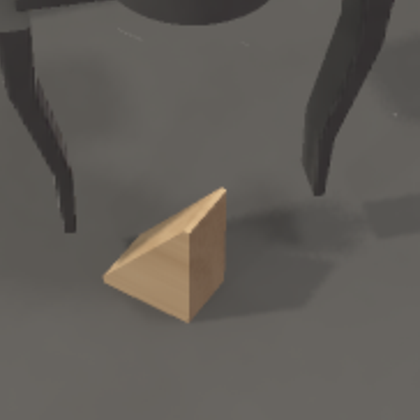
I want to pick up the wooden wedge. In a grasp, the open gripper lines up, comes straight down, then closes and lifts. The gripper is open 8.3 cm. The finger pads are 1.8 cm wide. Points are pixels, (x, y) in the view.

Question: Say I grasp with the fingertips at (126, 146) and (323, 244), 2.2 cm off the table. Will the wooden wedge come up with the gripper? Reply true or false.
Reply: false
